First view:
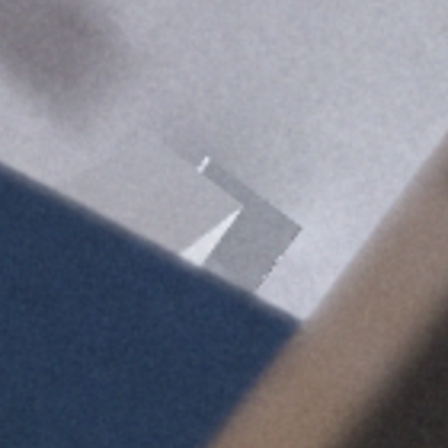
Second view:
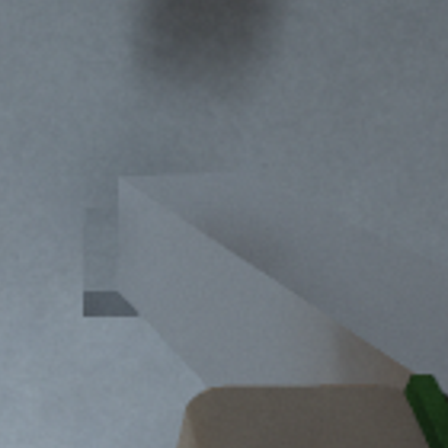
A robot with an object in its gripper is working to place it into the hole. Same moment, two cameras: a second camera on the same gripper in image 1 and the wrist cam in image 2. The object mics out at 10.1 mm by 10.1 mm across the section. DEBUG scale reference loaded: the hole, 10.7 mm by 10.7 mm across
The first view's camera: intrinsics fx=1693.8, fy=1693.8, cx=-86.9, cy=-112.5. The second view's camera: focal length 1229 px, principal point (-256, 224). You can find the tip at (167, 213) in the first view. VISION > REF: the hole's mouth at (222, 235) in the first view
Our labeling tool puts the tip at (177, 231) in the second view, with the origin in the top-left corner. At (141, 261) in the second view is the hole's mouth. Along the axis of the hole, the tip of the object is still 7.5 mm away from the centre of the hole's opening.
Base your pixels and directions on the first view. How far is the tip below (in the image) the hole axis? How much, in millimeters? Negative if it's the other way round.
-3.6
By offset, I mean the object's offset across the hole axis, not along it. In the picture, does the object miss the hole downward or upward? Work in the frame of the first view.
It misses upward in the picture.
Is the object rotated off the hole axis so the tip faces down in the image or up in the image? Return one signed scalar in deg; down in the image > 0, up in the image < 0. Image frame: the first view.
3
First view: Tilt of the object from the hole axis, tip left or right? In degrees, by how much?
right, 3°
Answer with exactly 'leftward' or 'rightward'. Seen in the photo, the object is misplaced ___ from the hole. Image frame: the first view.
leftward
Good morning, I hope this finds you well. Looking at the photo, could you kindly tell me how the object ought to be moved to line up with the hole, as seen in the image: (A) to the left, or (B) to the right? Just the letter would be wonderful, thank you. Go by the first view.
B
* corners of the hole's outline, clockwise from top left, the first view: (206, 156), (302, 227), (237, 315), (144, 243)
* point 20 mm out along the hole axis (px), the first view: (169, 298)
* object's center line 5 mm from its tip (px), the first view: (150, 224)
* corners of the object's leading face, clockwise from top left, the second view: (118, 176), (238, 172), (235, 286), (117, 290)
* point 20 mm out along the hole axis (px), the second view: (199, 332)
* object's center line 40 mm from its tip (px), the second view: (372, 371)
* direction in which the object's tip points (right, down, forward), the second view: [0.08, -0.18, 0.98]
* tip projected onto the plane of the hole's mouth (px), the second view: (156, 211)
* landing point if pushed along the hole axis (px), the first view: (186, 193)
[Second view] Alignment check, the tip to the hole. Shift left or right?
left
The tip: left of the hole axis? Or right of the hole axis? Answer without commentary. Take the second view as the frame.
right
